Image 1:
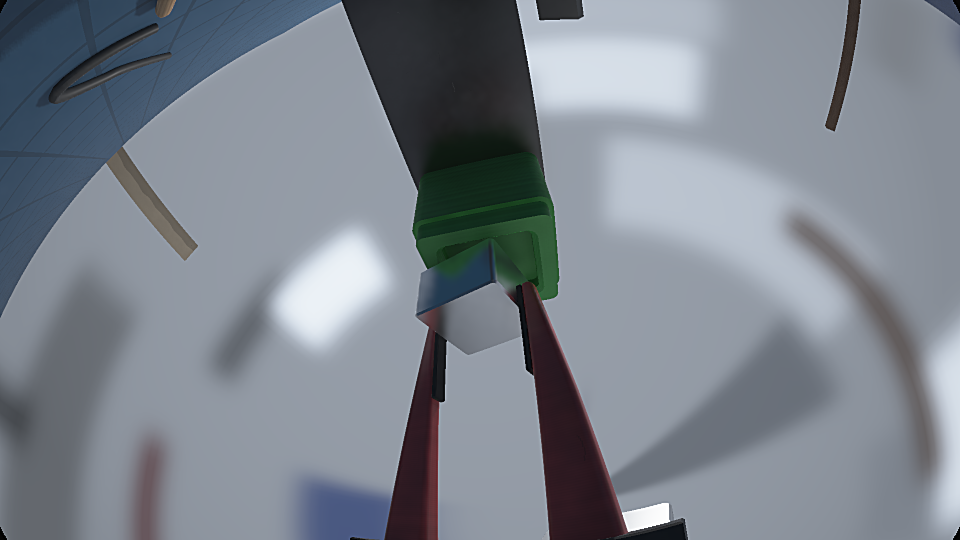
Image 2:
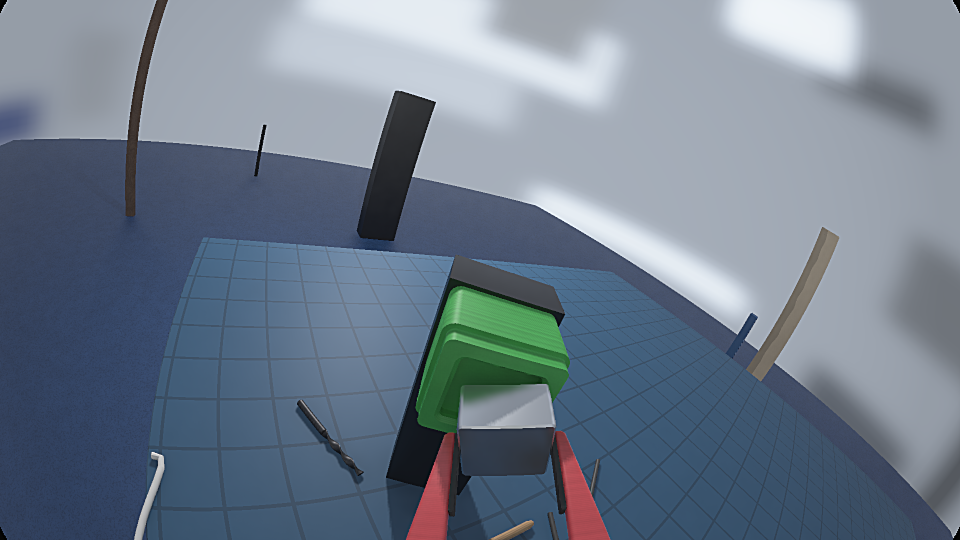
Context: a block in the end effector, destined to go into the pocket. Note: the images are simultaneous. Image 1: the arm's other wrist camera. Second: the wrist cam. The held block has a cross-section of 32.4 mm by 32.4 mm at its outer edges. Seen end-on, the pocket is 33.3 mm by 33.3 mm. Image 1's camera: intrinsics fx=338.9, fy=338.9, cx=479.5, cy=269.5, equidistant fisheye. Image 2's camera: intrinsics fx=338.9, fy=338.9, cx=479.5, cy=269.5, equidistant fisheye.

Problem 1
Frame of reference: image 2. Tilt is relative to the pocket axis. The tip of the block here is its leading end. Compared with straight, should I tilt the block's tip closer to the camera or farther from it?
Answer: Farther from the camera.

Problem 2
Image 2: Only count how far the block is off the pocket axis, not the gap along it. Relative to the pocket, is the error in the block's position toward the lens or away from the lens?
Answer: Away from the lens

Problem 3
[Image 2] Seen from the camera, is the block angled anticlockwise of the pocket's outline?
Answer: Yes

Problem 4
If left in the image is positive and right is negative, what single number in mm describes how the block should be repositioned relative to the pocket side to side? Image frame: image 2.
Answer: +5.7 mm
